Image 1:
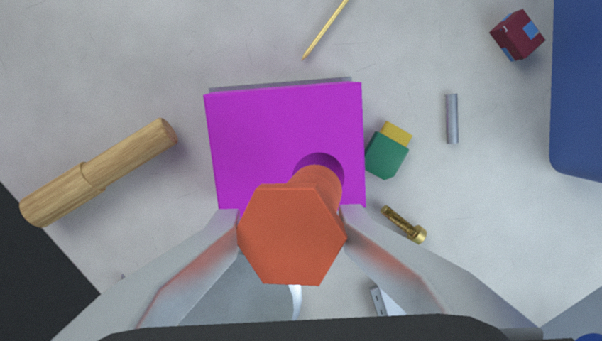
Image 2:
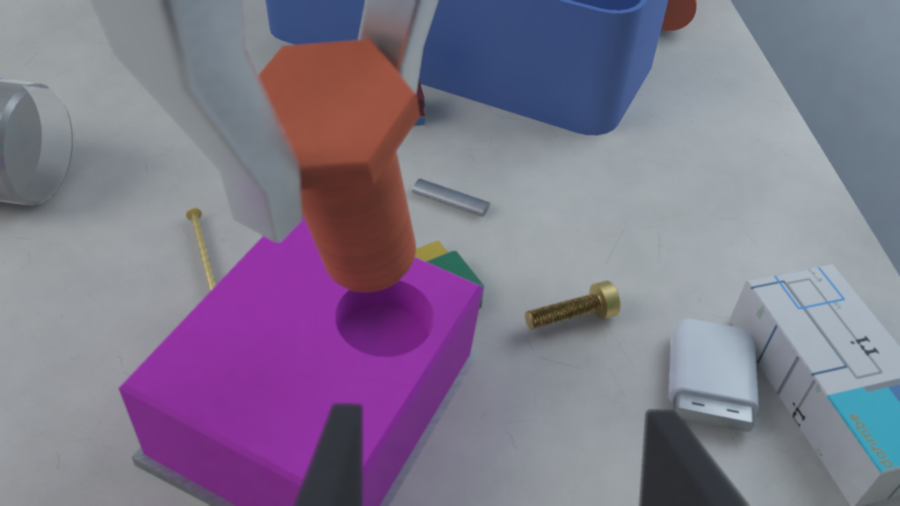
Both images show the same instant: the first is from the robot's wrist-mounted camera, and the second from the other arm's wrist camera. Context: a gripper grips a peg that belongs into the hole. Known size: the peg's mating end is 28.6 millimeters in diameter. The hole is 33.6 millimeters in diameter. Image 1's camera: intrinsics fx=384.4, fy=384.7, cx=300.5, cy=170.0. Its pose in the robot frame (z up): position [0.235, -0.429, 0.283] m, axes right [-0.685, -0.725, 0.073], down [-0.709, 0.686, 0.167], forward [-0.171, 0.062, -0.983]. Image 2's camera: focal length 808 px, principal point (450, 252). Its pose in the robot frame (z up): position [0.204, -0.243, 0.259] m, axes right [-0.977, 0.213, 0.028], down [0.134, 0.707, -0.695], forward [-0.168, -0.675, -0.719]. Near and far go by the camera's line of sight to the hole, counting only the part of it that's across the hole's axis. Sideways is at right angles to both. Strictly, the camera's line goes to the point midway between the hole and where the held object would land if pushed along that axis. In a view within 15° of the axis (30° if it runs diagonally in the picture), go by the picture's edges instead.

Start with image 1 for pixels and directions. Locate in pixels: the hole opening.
(318, 178)
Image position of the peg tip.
(315, 190)
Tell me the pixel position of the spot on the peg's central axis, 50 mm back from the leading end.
(297, 221)
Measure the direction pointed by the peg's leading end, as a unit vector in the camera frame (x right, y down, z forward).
[0.19, -0.20, 0.96]
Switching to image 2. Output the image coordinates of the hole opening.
(384, 316)
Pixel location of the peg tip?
(369, 250)
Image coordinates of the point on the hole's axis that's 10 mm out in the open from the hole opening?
(385, 297)
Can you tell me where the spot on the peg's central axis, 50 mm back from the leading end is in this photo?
(337, 149)
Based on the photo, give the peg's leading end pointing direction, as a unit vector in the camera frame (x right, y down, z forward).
[0.07, 0.50, 0.86]
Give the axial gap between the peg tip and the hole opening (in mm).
36.8 mm
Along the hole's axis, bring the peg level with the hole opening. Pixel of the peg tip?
(367, 323)
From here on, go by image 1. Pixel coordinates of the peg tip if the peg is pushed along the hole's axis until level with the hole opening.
(308, 173)
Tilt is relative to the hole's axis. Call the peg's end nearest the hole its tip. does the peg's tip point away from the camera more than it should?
yes
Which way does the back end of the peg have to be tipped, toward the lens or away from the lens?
Away from the lens
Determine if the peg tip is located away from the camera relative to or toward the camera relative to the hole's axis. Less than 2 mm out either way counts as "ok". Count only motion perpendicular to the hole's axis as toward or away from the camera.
toward
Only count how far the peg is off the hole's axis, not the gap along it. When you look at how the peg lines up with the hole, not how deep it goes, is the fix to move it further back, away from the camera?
Yes
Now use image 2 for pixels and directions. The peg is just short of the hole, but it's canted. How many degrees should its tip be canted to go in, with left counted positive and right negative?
+10°
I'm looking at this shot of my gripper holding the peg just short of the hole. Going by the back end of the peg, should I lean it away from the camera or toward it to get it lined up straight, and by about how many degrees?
Away from the camera, 12°
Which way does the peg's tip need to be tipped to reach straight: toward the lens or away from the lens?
Toward the lens, by 12°.
